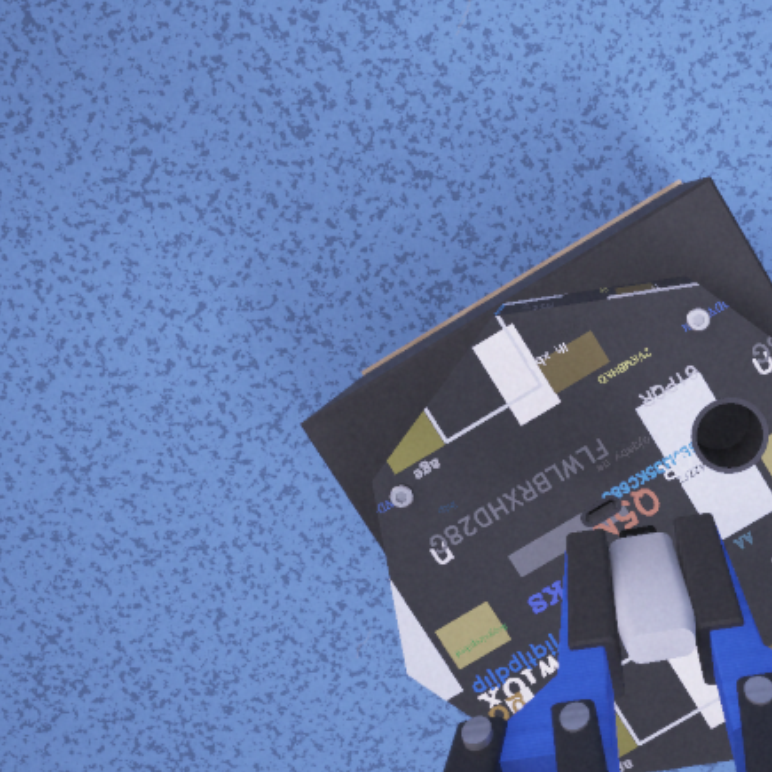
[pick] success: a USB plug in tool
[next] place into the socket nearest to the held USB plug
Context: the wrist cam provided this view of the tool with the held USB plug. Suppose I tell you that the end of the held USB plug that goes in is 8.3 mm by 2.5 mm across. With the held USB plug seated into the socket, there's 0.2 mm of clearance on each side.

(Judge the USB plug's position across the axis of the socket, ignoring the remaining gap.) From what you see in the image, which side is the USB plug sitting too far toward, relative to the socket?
The right

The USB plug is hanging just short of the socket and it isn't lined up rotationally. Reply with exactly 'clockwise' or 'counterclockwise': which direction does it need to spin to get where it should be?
counterclockwise

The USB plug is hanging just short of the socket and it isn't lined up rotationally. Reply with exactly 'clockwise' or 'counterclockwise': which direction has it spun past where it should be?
clockwise

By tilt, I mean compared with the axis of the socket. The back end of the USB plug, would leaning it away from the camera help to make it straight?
No

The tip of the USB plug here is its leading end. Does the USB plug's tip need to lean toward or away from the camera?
It needs to lean away from the camera.

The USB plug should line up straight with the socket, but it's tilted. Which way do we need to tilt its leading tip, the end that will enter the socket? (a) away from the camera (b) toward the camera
a
